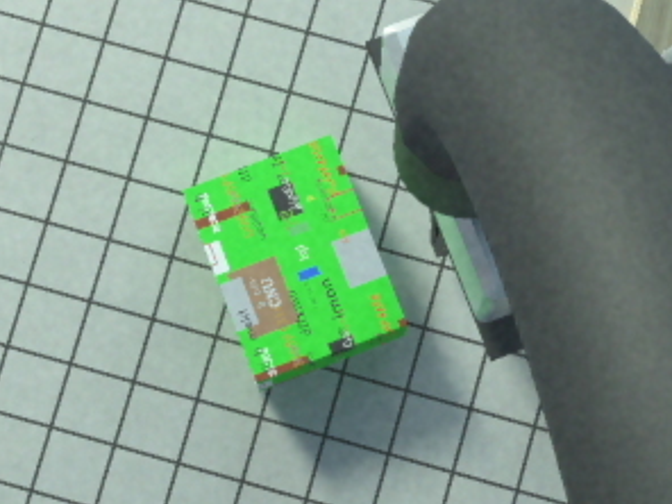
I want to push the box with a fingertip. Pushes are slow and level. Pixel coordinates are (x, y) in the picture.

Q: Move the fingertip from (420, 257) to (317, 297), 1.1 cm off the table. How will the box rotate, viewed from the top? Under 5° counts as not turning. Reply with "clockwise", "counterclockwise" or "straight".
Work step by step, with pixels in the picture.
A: In the picture, it goes mostly left.
The center of mass is at (294, 263).
The push's line passes below the center of mass.
Pushing left, below the center of mass, turns it clockwise.
Answer: clockwise
